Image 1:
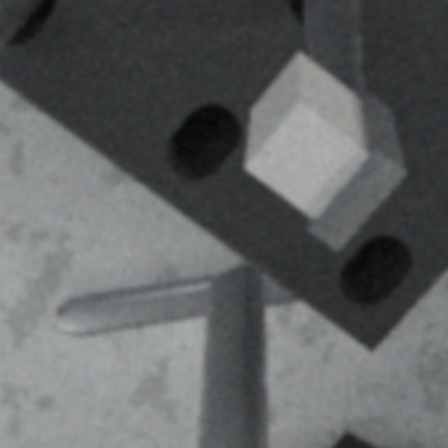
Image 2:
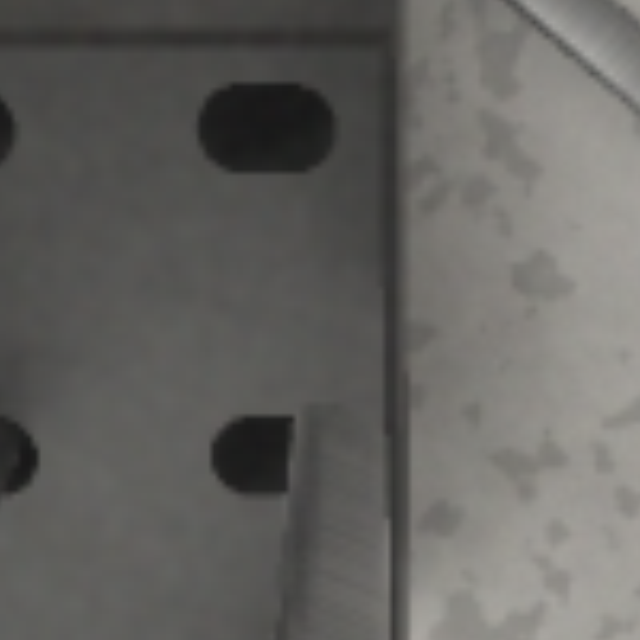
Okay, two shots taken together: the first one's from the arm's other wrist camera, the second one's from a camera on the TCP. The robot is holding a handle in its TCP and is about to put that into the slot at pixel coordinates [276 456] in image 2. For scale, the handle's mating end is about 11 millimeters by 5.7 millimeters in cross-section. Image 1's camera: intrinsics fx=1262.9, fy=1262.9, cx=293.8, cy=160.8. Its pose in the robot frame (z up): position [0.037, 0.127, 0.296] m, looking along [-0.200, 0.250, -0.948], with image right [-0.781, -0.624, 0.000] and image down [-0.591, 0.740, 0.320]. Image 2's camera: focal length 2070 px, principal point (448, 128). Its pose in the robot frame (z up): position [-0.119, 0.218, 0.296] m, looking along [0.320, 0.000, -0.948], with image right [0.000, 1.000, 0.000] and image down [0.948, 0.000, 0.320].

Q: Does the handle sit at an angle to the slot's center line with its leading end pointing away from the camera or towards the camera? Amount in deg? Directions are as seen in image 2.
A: away, 4°
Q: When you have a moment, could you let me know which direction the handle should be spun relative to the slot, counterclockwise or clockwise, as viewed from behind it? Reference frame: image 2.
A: Counterclockwise
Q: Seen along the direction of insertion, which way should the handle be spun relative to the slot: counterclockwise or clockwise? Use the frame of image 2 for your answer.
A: It should be spun counterclockwise.
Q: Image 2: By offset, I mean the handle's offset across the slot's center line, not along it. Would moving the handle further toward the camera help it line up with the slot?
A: No
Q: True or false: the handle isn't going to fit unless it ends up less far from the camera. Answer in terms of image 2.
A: False
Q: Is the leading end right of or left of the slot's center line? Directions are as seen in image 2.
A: right
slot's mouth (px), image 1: (203, 142)
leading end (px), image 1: (236, 275)
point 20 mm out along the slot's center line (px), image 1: (196, 176)
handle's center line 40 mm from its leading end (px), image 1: (234, 398)
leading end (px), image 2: (340, 421)
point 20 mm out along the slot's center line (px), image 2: (263, 536)
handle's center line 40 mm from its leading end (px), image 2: (334, 585)
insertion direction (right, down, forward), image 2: [0.00, -0.32, 0.95]
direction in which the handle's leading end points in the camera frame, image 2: [-0.04, -0.25, 0.97]
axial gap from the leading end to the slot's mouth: 23 mm
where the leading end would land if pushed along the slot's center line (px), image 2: (349, 335)
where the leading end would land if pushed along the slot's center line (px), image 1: (241, 227)
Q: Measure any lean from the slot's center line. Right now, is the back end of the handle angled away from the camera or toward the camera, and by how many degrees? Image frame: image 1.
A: Away from the camera, 4 degrees
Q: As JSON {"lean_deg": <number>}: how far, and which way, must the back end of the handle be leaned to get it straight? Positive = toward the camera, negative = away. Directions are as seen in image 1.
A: {"lean_deg": 4}
